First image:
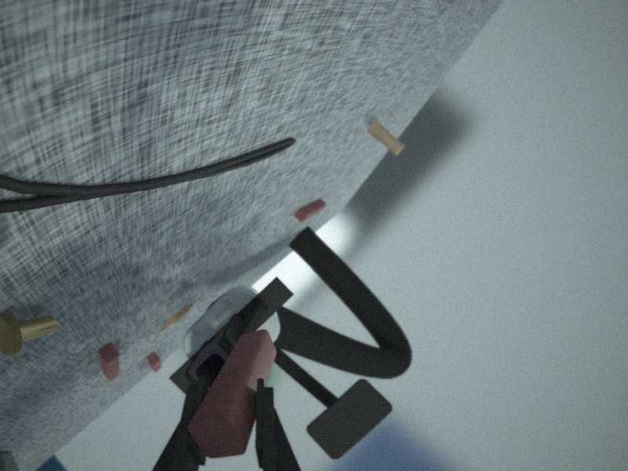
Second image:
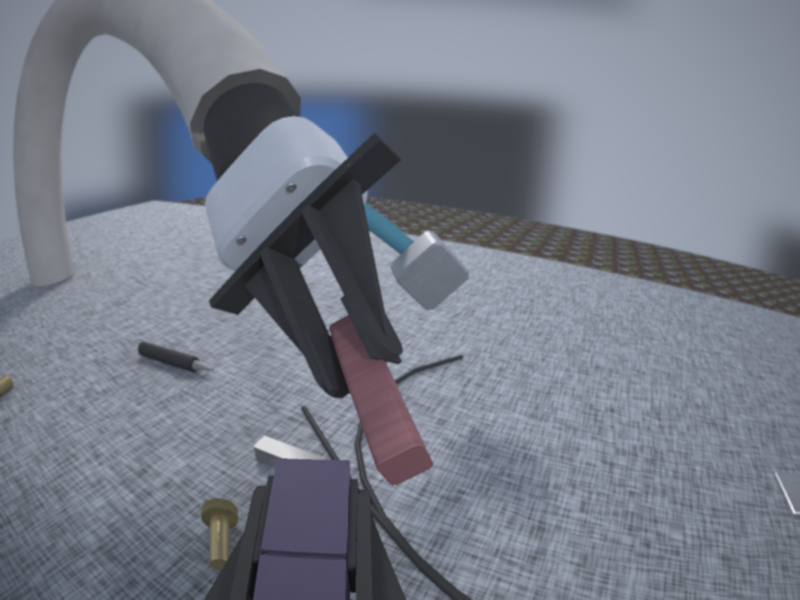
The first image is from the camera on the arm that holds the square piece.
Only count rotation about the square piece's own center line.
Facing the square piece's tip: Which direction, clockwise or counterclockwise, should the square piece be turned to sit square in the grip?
counterclockwise
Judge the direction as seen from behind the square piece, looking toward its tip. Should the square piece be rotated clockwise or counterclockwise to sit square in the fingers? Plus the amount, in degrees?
21° clockwise
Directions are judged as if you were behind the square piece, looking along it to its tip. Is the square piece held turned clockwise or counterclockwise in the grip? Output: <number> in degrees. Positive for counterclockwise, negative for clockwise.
21
